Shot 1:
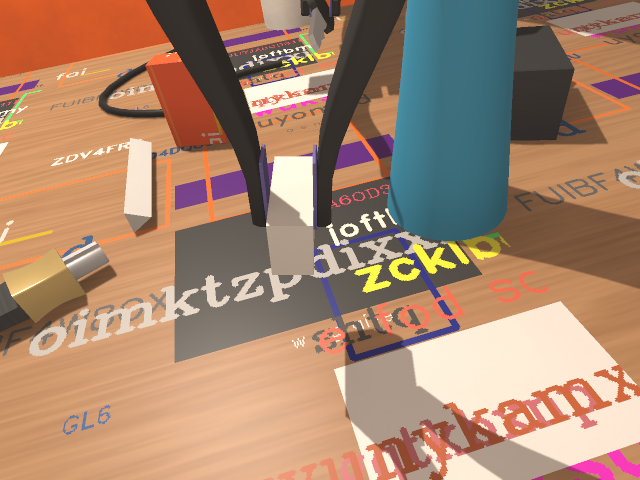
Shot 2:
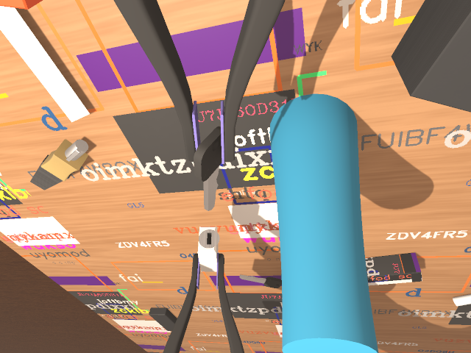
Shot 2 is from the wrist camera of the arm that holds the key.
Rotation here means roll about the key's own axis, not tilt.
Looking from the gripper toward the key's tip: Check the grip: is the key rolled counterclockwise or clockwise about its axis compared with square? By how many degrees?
32° clockwise
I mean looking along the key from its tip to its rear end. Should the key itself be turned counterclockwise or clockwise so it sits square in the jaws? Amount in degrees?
32° clockwise
